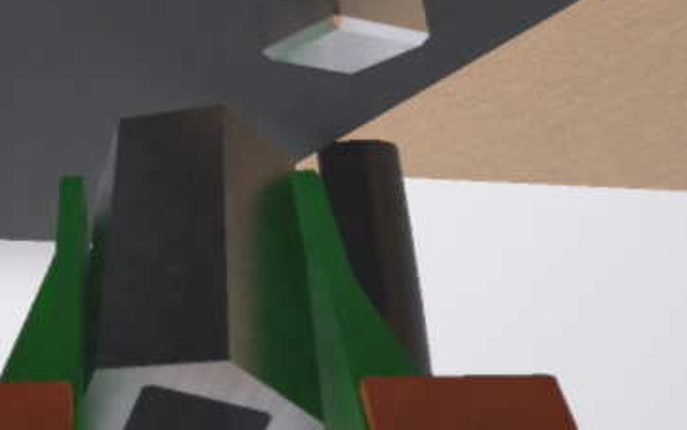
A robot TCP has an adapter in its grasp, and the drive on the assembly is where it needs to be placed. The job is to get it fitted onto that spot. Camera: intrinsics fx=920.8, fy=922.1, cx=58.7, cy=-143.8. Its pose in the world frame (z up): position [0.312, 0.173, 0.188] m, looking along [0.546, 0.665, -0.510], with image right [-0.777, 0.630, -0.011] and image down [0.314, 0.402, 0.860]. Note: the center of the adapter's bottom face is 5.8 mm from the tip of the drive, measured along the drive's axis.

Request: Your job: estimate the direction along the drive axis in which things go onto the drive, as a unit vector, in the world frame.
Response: [0.00, 0.00, -1.00]

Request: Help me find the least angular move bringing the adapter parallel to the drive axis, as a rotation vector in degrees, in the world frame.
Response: [-26, 12, 0]

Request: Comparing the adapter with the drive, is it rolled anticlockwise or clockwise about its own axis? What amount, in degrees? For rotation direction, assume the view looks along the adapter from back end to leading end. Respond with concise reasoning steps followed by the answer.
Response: Across its leading end, its midline runs from (108, 151) to (278, 191)
Matched to the drive, that would run from (117, 135) to (267, 206)
So it's rolled about 16° anticlockwise
Answer: 16° anticlockwise

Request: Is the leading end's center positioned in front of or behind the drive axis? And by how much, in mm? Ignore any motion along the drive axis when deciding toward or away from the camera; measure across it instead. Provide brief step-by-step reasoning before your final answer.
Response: Leading end at (193, 171), drive at (345, 52)
Gap along the axis ≈ 5.8 mm
Pushed straight on, it lands at (190, 126)
Its miss has a component of 65.4 px away from the viewer
Scale that way ≈ 2.38 px/mm
Offset = 65.4 / 2.38 = 27.5 mm
Answer: 27.5 mm behind

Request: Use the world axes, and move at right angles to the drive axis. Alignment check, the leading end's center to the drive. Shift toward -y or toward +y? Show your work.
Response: Move to the right ≈ 18.7 mm, along [-0.89, 0.45, 0.00]
Move away from the viewer ≈ -27.5 mm, along [0.45, 0.89, 0.00]
y: 18.7 × 0.45 + -27.5 × 0.89 = -16.1 mm
Answer: -y

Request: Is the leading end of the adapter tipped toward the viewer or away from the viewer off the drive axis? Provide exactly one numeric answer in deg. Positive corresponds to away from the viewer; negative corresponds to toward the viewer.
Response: 29

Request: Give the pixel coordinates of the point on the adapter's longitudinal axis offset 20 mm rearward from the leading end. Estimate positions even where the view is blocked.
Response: (192, 313)

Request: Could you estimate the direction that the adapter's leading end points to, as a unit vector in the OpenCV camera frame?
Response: [0.13, -0.51, 0.85]

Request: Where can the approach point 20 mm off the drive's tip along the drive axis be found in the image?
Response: (376, 257)

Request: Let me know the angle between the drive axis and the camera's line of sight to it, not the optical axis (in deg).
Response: 72

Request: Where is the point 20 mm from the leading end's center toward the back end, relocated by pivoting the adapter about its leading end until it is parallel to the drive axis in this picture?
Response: (203, 343)
